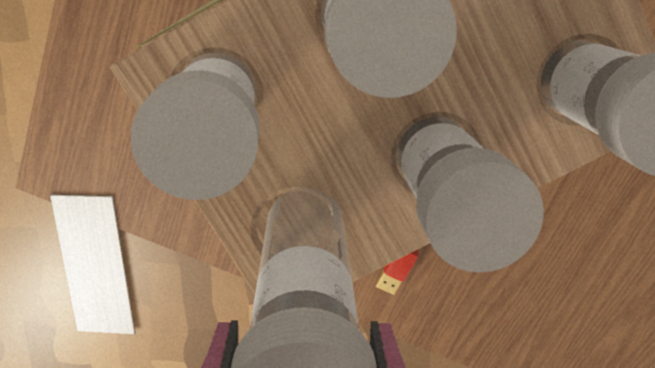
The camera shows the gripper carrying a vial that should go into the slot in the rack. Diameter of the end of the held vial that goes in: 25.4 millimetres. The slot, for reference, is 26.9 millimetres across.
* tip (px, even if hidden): (305, 222)
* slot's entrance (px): (295, 229)
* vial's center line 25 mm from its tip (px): (305, 256)
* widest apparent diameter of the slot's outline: 78 px
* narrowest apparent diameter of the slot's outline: 72 px
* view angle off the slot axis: 26°
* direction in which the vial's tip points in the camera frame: [0.00, -0.22, 0.97]
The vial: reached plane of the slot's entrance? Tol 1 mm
no
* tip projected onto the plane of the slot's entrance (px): (304, 217)
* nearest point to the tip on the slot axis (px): (296, 234)
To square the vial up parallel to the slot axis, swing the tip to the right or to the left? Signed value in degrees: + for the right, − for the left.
-3
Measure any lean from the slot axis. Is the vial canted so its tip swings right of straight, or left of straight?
Right
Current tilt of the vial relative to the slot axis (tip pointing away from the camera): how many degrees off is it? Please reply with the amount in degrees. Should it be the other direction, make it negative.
1
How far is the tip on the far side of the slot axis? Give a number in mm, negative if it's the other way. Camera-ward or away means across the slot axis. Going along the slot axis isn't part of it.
-4.0
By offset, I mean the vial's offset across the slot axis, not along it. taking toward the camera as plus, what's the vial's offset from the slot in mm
+4.0 mm
